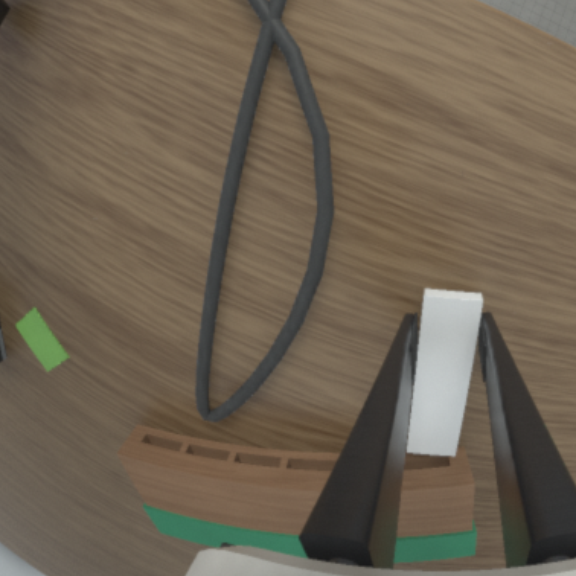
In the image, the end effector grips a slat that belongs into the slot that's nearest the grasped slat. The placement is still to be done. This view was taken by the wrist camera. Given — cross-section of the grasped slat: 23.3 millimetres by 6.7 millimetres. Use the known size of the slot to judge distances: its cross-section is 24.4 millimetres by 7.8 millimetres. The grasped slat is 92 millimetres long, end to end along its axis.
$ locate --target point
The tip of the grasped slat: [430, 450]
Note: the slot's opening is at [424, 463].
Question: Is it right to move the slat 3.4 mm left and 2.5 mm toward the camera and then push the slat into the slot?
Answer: Not yet. Swing the slat's back end 7.0° left, pivoting on its tip. Roll it 8.2° counterclockwise, as seen from its back end. Then make that move, and slide it straight in.

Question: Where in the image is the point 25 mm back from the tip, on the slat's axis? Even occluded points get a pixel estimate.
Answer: [436, 416]

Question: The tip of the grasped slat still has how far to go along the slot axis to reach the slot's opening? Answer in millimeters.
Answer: 7.8 mm

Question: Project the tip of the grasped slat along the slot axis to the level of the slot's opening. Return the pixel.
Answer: [431, 459]
